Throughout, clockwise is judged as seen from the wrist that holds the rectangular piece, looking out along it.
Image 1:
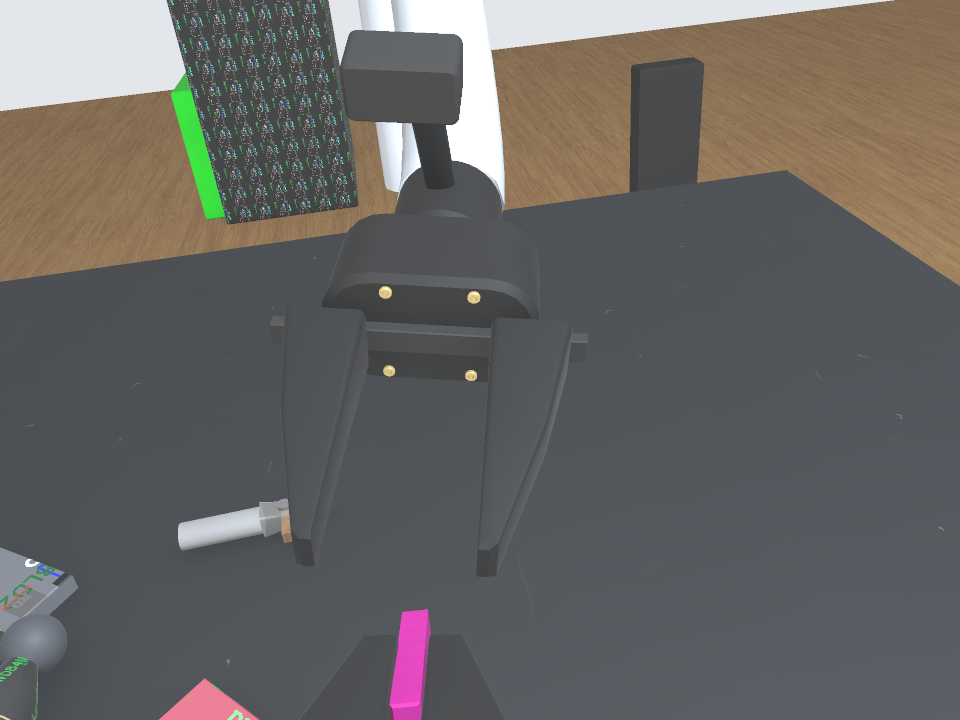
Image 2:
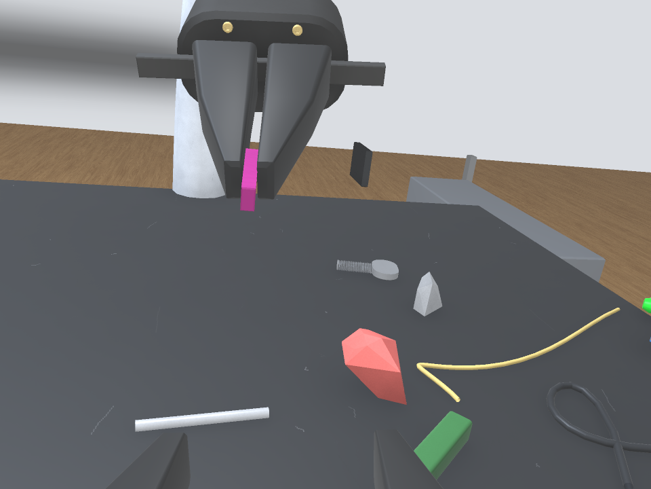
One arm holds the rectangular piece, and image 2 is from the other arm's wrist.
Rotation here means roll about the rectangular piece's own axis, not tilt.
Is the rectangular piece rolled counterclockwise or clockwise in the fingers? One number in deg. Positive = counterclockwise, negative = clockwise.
+5
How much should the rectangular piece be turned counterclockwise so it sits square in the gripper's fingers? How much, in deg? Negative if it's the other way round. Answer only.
-5
